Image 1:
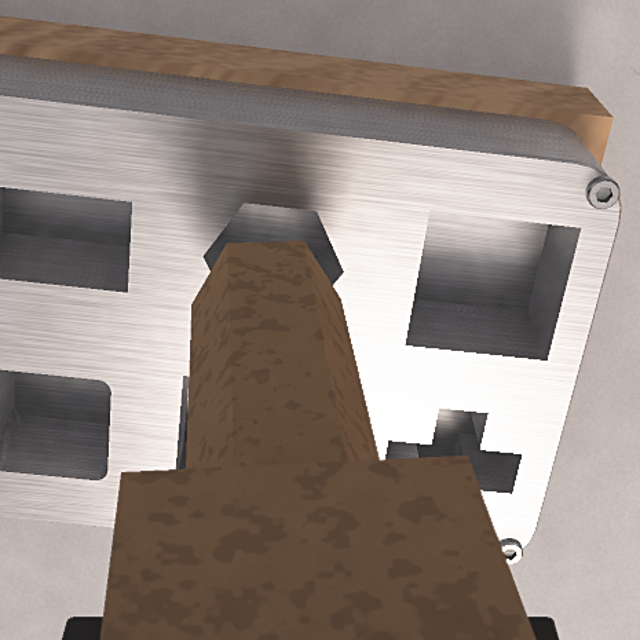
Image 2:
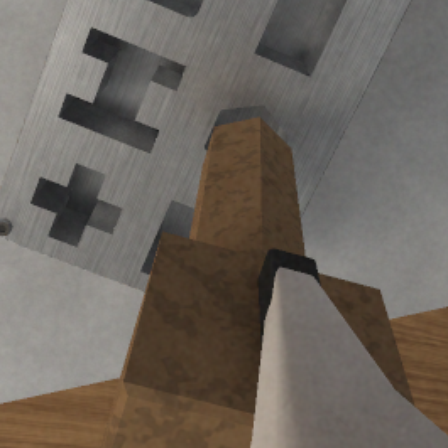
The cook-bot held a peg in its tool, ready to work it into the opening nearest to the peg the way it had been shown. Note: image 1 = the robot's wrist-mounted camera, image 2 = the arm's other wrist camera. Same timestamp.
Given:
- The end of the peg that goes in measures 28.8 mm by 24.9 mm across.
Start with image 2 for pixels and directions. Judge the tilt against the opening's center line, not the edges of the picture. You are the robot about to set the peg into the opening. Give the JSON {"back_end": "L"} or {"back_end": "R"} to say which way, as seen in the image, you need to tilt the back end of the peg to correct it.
{"back_end": "R"}
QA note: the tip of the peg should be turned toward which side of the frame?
Left
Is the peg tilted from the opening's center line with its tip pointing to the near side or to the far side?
Near side
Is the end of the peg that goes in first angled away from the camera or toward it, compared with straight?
toward
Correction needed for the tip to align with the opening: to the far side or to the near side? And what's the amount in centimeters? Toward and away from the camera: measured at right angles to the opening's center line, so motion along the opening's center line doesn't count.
Far side, 0.10 cm
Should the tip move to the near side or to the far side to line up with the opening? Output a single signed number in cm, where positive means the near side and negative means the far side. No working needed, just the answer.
-0.10
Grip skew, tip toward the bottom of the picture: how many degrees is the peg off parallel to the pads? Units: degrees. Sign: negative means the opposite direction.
-5
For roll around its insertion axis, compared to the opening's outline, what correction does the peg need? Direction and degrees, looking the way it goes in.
Clockwise 7°
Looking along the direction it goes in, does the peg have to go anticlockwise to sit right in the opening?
No
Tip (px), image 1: [266, 301]
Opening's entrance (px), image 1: [273, 264]
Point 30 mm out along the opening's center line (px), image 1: [268, 332]
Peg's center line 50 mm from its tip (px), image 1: [282, 449]
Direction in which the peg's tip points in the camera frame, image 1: [-0.08, -0.46, 0.88]
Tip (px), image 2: [246, 157]
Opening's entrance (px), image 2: [246, 142]
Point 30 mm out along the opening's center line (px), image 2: [248, 177]
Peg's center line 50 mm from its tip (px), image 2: [243, 248]
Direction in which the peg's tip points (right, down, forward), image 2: [0.04, -0.34, 0.94]
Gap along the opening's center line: 1.62 cm
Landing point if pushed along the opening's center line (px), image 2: [245, 139]
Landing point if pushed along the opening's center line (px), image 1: [269, 266]
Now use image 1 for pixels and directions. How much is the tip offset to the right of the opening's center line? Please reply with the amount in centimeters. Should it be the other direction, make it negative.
-0.08
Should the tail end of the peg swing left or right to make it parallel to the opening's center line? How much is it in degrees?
Left, 5°
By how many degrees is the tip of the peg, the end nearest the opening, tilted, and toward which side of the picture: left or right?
5° to the left
